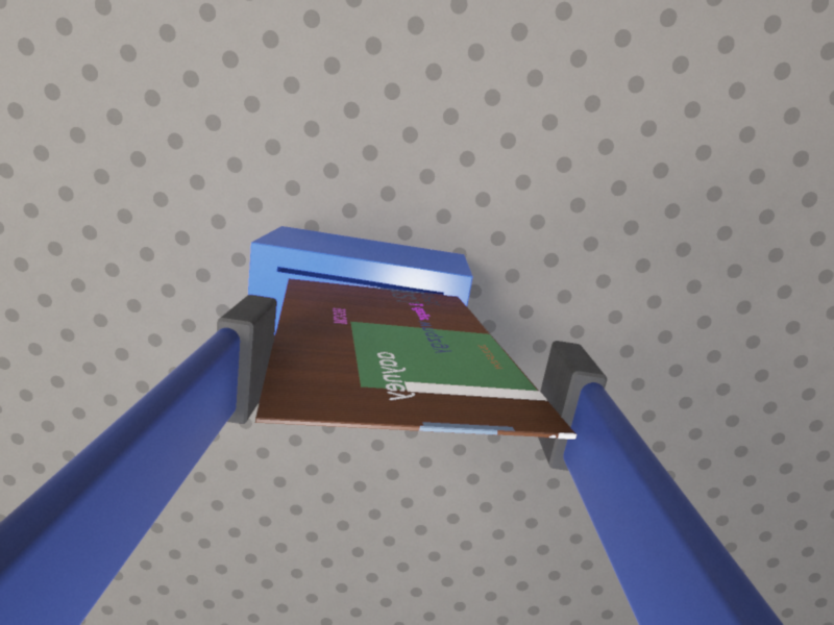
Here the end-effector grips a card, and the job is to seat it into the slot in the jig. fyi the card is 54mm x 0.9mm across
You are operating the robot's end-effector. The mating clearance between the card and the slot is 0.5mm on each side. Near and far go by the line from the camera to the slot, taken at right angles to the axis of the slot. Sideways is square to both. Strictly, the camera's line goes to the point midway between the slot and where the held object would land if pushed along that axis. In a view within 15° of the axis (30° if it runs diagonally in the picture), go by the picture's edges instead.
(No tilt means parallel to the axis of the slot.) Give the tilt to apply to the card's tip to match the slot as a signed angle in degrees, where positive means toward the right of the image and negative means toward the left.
+10°

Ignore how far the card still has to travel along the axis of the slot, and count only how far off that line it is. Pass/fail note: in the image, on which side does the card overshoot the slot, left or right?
Right
